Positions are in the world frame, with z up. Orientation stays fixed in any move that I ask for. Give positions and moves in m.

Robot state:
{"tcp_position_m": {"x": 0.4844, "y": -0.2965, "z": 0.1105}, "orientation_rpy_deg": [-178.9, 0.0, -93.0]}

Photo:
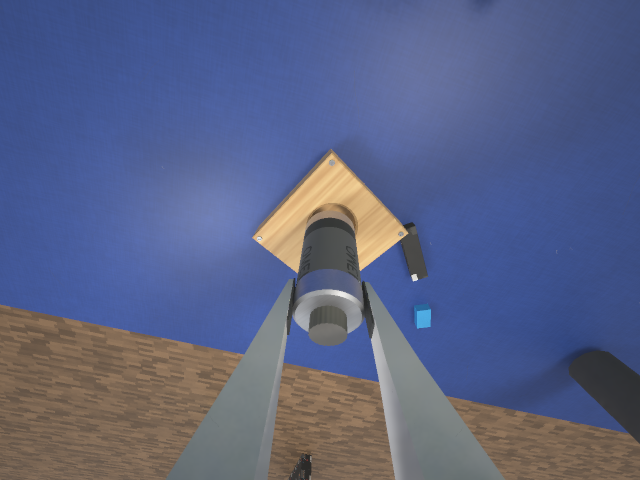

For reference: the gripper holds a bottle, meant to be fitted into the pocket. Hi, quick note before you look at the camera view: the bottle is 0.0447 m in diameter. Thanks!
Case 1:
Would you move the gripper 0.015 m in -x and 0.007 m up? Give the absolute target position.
{"x": 0.4694, "y": -0.2965, "z": 0.1175}
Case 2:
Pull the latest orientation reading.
[-178.9, 0.0, -93.0]
